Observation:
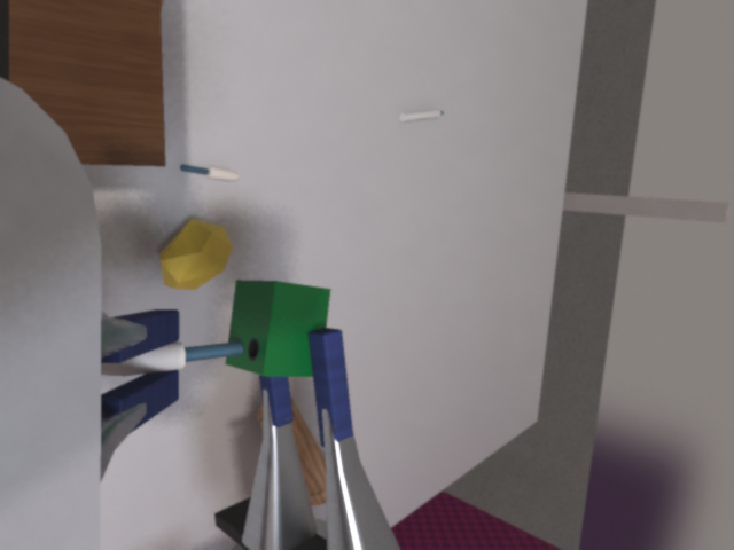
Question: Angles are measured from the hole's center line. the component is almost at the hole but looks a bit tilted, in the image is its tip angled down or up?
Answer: its tip is angled up.

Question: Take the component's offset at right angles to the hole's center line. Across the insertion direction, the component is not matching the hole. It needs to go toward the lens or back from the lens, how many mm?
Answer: Toward the lens, 2.1 mm.

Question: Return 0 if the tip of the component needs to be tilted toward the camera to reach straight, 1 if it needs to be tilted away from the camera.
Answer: 1

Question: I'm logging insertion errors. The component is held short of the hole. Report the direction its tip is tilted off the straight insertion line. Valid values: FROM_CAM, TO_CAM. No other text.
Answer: TO_CAM
